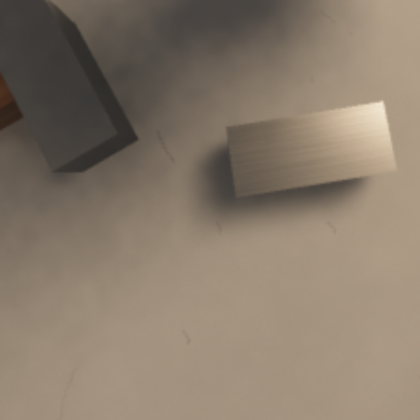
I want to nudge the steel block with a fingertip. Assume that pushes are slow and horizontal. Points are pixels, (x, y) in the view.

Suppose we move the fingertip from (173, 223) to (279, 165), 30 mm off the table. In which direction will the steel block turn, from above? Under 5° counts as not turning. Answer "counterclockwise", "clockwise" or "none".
none
